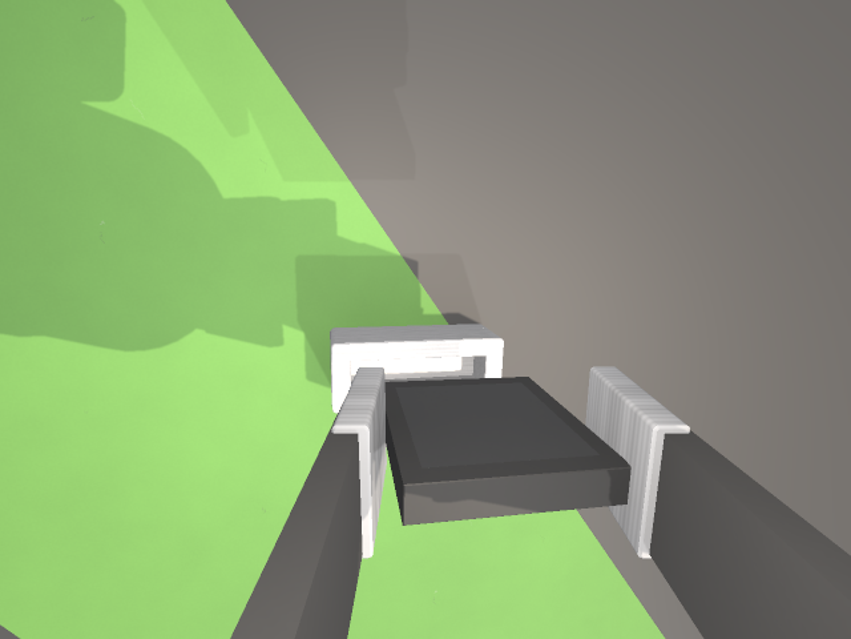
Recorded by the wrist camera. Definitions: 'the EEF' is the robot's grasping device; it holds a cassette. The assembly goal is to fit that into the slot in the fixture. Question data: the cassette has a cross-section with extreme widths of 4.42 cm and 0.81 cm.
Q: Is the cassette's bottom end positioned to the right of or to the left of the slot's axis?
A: Right
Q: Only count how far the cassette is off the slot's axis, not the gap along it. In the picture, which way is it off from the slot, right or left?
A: right
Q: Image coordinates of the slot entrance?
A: (420, 375)
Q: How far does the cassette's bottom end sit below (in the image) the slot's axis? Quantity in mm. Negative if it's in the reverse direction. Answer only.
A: -4.6
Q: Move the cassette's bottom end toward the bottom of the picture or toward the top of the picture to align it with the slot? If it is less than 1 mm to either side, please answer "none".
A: Down
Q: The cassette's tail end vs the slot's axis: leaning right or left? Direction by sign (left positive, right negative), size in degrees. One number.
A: 2
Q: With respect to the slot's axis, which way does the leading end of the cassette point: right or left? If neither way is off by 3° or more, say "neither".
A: neither
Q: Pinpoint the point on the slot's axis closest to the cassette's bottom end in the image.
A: (440, 408)
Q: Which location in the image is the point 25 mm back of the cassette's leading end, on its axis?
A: (480, 431)
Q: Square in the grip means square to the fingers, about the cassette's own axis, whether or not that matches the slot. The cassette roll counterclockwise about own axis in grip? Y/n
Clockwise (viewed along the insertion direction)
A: No
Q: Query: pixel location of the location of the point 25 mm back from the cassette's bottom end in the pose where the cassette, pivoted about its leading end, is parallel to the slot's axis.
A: (483, 431)
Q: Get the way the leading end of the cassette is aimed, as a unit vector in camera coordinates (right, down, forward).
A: [-0.18, -0.22, 0.96]
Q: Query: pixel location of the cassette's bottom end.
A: (455, 392)
